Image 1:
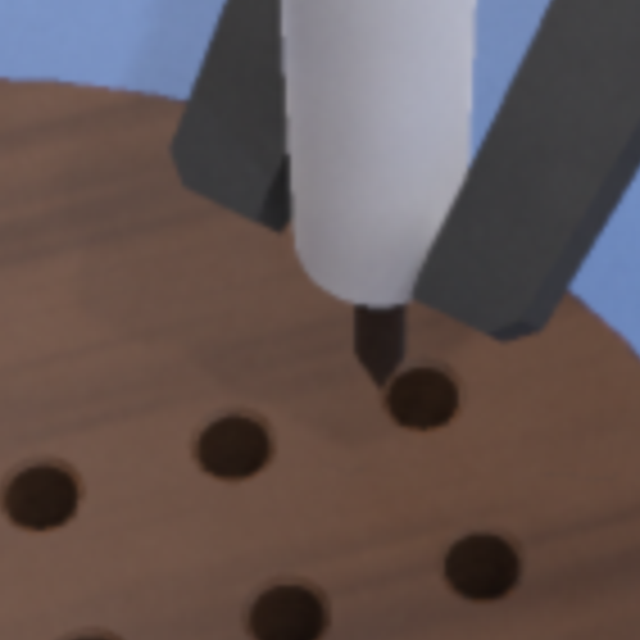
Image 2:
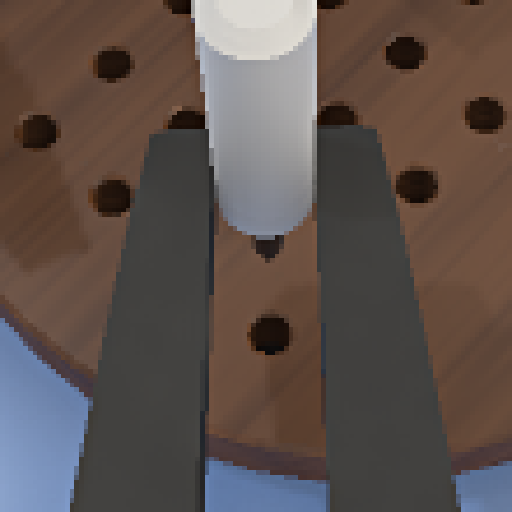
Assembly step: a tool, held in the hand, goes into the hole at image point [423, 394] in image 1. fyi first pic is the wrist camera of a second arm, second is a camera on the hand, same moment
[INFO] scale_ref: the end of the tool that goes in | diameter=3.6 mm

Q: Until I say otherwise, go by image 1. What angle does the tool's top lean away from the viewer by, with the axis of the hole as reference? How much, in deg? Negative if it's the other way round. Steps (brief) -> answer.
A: Tip at x=380, y=385
30 mm back along its center line: x=379, y=144
If it were straight, that would be at x=379, y=134
The difference has a component of 10.6 px toward the viewer
At about 13.61 px/mm, that's 10.6 / 13.61 = 0.8 mm
Its top leans asin(0.8 / 30) = 2° that way, so its tip points away from the viewer
Final answer: -2
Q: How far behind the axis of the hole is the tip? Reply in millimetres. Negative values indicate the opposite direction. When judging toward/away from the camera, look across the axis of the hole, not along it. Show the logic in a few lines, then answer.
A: Image 1: tip at x=380, y=385, hole at x=423, y=394
Image 2: tip at x=269, y=260, hole at x=270, y=333
Let g be the gap along the axis, d the offset away from image 1's camera, and s the offset to the right in image 1
s ≈ -3.0 mm
In image 1 it looks 0.6 mm out along the axis: 0.5 g + 0.86 d + 0.01 s = 0.6
In image 2 it looks 9.2 mm out along the axis: 0.31 g - 0.83 d - 0.46 s = 9.2
Solving: g = 10.6 mm, d = -5.4 mm
Final answer: -5.4
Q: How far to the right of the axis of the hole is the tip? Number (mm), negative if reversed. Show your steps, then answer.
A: Tip at x=380, y=385, hole at x=423, y=394
Gap along the axis ≈ 10.5 mm
Pushed straight in, it lands at x=381, y=458
Its miss has a component of 41.4 px to the left
Scale that way ≈ 13.63 px/mm
Offset = 41.4 / 13.63 = 3.0 mm
Final answer: -3.0
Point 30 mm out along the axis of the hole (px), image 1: x=427, y=160
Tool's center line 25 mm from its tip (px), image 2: x=264, y=174
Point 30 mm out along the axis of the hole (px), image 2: x=268, y=249
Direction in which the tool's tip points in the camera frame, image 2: [0.02, 0.41, 0.91]
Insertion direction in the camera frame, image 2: [0.01, 0.39, 0.92]
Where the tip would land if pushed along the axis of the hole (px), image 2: x=270, y=288
